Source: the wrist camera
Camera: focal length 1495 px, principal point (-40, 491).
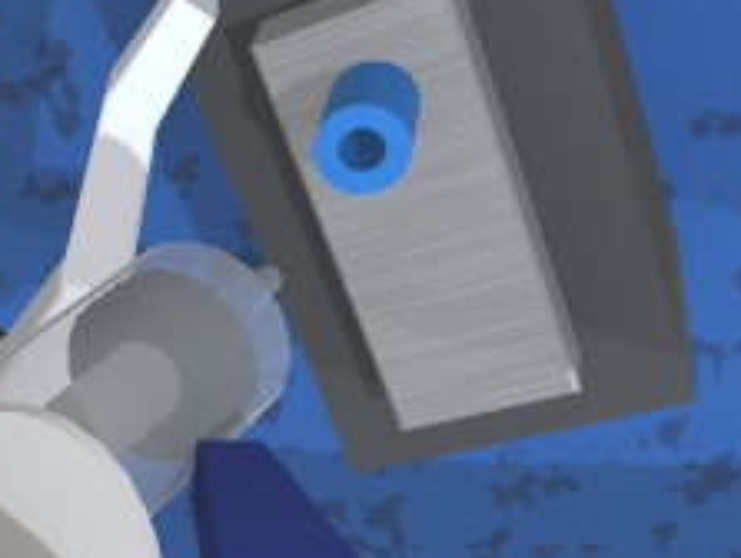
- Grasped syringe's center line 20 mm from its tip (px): (178, 351)
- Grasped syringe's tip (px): (269, 278)
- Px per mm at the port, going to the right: 8.5
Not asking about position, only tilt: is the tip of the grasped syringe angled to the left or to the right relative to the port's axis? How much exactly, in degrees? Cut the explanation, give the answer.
19.4° right
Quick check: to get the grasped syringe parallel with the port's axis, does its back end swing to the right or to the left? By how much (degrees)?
19.4° right
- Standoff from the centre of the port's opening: 0.0217 m
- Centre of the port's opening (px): (361, 150)
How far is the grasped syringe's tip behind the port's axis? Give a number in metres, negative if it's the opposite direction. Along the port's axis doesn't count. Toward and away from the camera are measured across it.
0.0074
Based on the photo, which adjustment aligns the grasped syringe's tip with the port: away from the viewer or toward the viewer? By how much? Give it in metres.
0.0074 m toward
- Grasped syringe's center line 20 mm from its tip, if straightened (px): (240, 372)
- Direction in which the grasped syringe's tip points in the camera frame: [0.60, -0.48, 0.64]
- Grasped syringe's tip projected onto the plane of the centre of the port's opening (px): (295, 193)
